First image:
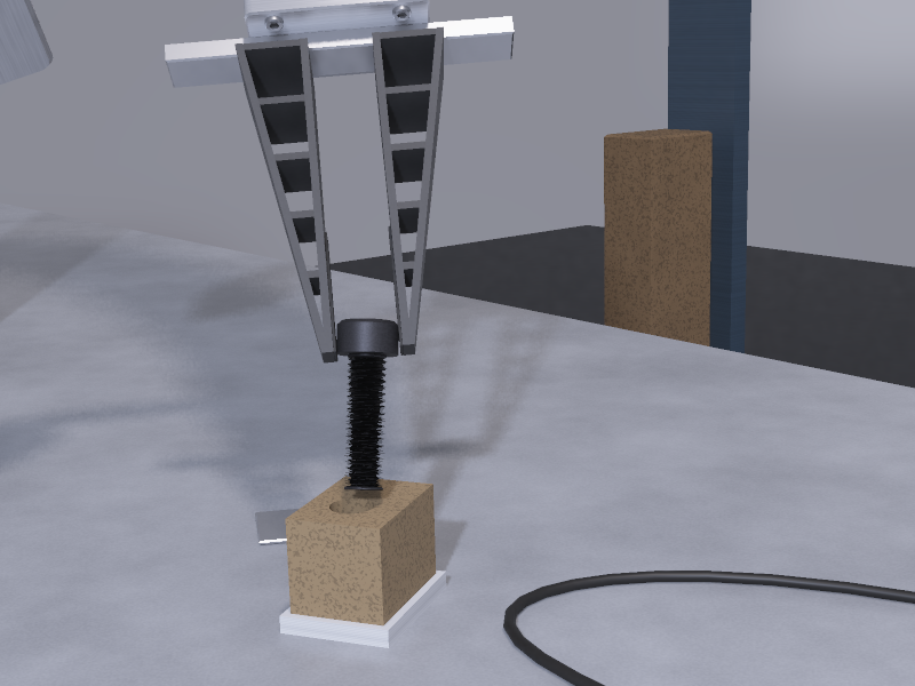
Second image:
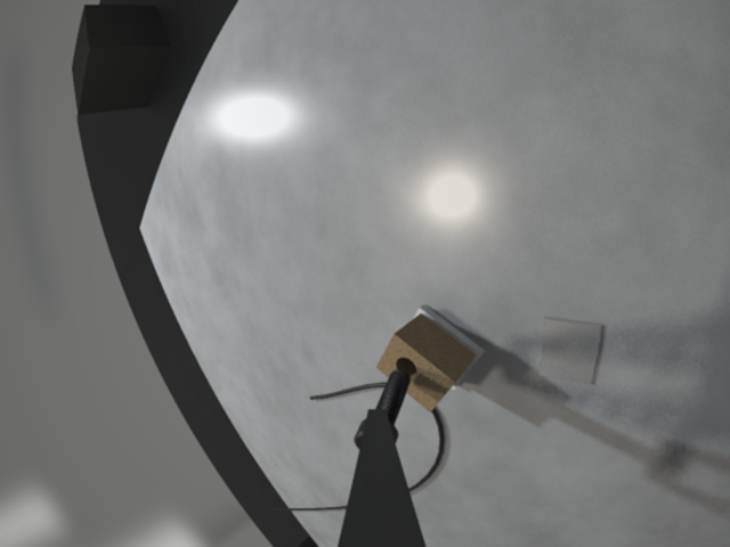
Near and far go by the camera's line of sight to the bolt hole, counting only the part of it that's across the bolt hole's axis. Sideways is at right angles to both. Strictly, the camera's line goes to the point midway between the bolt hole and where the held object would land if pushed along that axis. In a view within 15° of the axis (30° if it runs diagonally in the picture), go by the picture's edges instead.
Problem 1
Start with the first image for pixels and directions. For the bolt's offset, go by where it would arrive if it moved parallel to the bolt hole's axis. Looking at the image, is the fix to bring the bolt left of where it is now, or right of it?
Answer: The fix is to bring it left.
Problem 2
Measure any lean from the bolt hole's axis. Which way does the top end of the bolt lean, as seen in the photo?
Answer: Right
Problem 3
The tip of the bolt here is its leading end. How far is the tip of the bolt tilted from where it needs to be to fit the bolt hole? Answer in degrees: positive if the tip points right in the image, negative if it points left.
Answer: -4°
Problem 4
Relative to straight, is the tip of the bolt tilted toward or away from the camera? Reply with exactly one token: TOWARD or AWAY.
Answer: TOWARD
